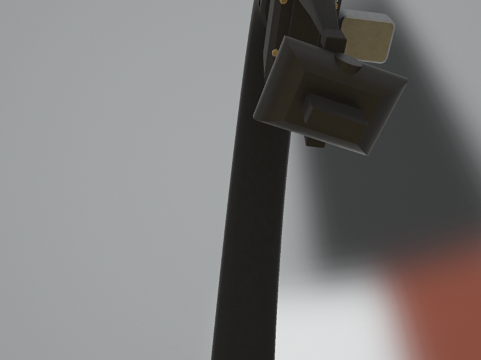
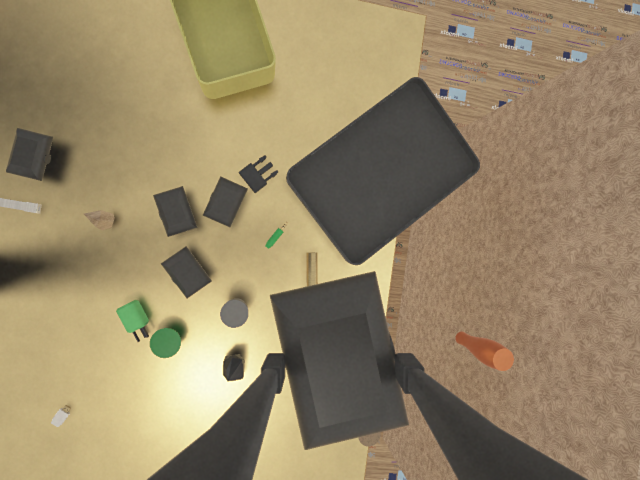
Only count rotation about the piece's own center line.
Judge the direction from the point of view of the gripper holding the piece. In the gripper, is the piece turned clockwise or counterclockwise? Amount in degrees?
12° counterclockwise
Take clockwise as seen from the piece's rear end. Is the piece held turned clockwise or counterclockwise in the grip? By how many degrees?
12° counterclockwise
